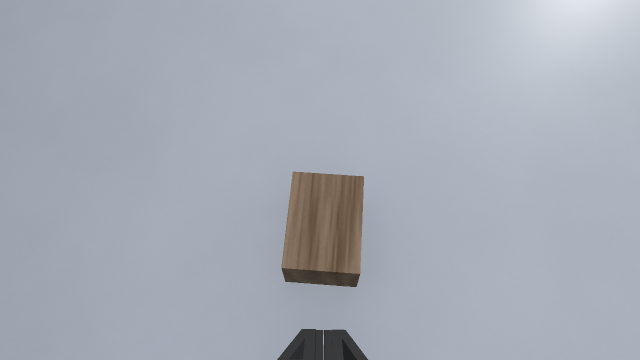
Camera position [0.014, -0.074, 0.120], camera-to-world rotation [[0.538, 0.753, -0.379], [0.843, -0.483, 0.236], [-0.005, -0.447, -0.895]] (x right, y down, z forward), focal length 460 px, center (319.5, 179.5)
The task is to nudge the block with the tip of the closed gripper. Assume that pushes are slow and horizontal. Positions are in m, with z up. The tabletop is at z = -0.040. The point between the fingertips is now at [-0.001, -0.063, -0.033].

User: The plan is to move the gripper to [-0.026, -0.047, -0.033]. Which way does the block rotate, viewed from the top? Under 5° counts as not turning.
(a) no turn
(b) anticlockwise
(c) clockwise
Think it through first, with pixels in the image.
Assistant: The push goes from [323, 342] to [326, 252].
In the image, it goes mostly up.
The center of mass is at [324, 229].
The push's line passes through the center of mass.
Pushing up, through the center of mass, slides it with almost no turn.
Answer: a
